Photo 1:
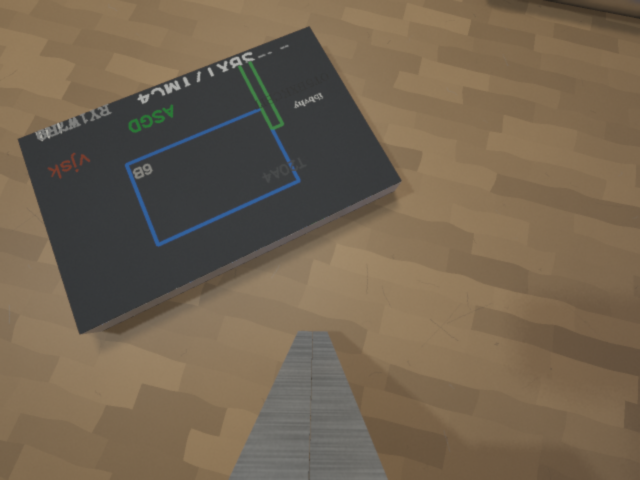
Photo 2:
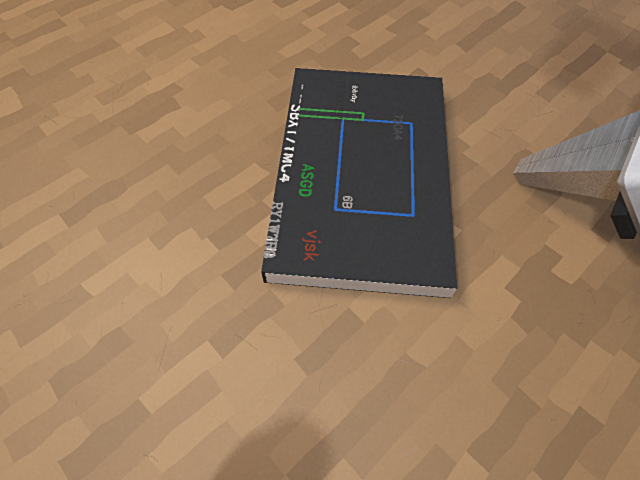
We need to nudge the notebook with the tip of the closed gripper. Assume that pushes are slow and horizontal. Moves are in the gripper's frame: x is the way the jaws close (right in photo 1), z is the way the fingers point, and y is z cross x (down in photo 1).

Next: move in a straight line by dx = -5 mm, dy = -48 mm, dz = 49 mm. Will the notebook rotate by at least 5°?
Yes.
